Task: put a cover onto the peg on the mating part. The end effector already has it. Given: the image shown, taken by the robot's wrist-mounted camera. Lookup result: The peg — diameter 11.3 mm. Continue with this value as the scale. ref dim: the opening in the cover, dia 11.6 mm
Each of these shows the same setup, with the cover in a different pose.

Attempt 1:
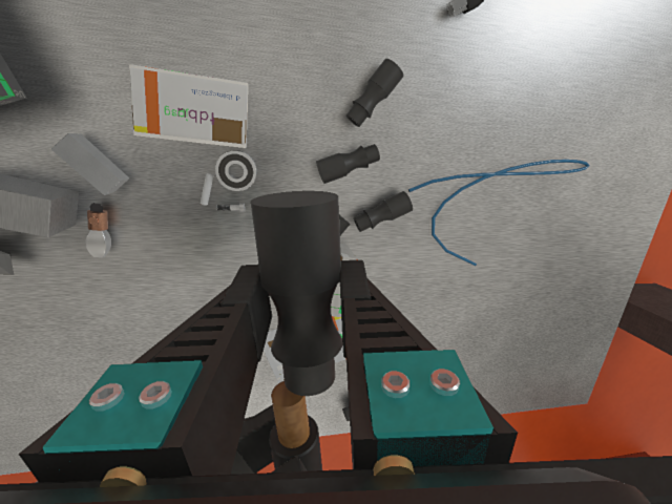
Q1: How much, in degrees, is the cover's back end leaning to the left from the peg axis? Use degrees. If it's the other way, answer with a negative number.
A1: -1
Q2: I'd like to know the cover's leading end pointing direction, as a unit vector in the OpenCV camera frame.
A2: [0.04, 0.94, 0.34]

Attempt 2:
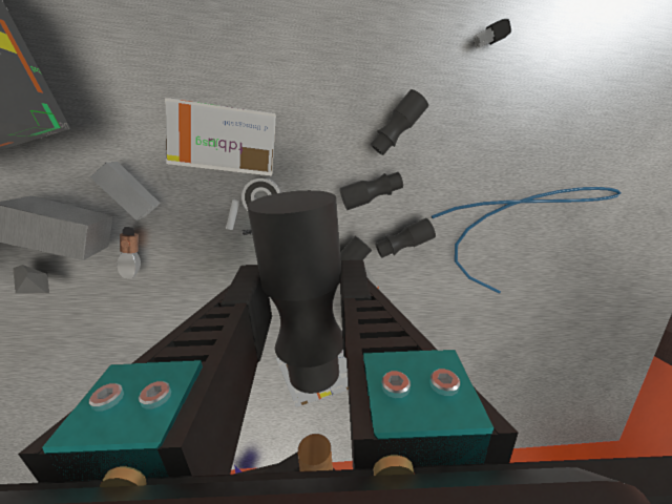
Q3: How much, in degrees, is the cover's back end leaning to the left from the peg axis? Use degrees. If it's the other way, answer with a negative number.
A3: 2
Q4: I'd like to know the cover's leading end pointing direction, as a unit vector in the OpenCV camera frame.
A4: [0.07, 0.92, 0.39]

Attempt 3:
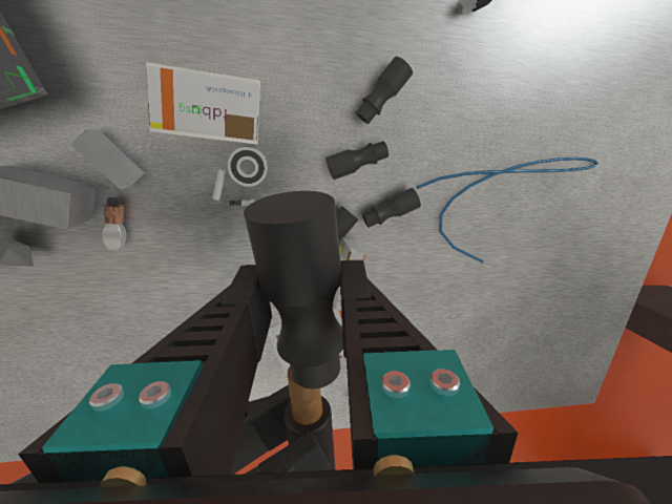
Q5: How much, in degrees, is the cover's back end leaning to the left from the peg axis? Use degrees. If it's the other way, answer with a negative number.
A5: 3
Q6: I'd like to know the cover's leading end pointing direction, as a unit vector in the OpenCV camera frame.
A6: [0.09, 0.88, 0.48]

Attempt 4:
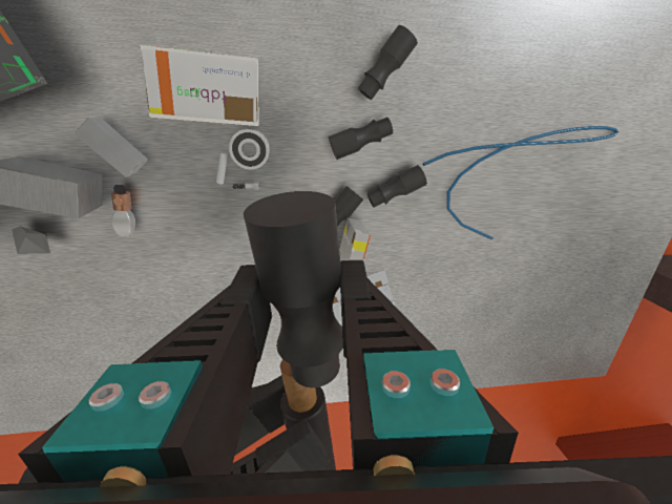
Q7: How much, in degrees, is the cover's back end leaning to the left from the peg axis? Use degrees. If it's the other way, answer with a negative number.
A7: 0
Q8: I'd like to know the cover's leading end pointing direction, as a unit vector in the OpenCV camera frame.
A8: [0.08, 0.86, 0.50]

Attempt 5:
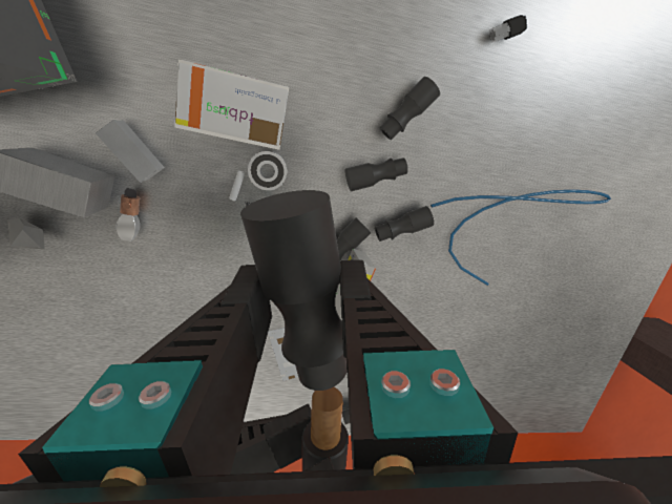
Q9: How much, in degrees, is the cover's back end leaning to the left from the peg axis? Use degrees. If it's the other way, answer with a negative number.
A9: 11
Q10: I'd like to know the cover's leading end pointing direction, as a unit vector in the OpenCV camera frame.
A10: [0.15, 0.89, 0.44]

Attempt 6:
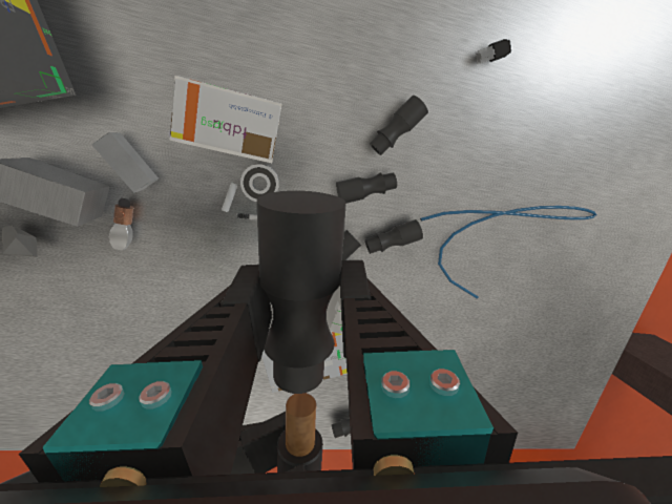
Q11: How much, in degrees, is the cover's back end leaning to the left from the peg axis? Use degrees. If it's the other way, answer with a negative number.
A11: 0
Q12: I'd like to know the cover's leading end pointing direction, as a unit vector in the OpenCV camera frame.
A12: [-0.06, 0.92, 0.39]

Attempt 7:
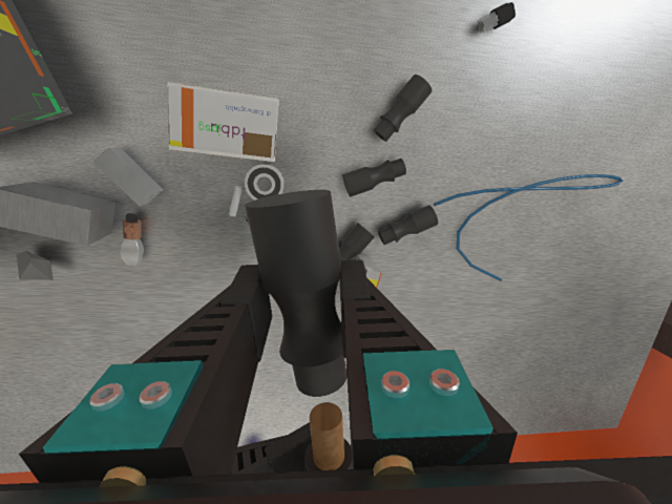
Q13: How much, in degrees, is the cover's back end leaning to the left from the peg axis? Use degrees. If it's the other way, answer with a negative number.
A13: 5
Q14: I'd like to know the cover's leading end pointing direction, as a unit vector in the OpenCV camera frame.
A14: [0.14, 0.94, 0.31]

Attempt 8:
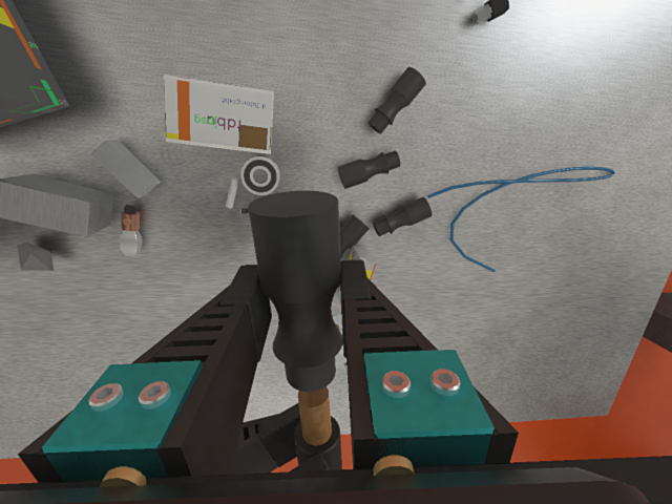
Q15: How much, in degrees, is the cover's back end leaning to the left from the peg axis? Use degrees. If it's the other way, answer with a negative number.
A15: 0
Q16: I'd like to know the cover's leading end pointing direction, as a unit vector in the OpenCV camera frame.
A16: [0.04, 0.90, 0.43]
